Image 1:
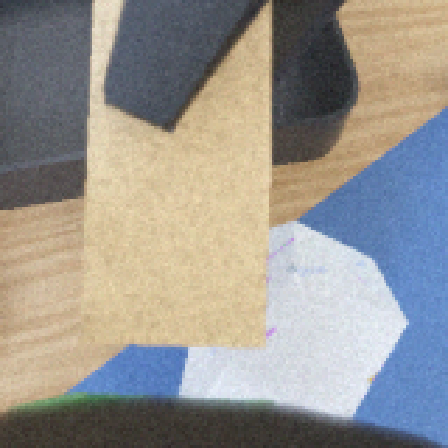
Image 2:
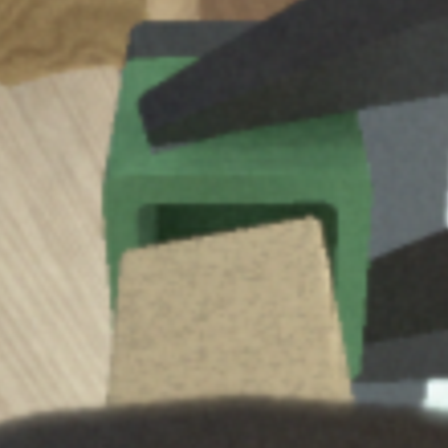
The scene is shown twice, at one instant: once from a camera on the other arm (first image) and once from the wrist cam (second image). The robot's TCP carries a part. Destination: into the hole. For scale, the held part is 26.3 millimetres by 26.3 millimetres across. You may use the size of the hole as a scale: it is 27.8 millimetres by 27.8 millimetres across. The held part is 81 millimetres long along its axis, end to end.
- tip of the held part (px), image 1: [170, 343]
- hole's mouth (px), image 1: [154, 404]
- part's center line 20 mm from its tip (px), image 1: [174, 215]
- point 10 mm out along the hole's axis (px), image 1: [156, 340]
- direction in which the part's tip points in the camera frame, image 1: [-0.03, 1.00, 0.01]
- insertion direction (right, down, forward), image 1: [-0.03, 1.00, -0.01]
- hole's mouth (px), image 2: [237, 285]
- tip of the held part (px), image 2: [238, 314]
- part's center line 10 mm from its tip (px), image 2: [239, 361]
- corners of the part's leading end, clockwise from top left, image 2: [118, 252], [318, 216], [348, 371], [166, 401]
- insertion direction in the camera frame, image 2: [-0.01, -0.61, 0.79]
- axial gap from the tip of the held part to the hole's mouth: 10 mm
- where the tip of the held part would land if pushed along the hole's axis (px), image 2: [237, 273]
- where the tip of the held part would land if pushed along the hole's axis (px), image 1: [168, 405]

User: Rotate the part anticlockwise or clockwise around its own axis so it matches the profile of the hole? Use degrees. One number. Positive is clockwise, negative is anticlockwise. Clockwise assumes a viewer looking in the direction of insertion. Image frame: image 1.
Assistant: 11

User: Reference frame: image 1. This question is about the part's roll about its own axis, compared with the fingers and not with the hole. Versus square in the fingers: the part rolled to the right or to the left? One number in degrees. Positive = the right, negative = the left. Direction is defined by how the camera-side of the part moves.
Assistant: 11

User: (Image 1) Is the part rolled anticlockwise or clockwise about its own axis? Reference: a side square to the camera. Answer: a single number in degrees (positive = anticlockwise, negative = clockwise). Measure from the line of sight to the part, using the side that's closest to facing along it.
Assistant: 2

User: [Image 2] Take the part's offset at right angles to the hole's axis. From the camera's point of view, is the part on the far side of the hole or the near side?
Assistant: The near side
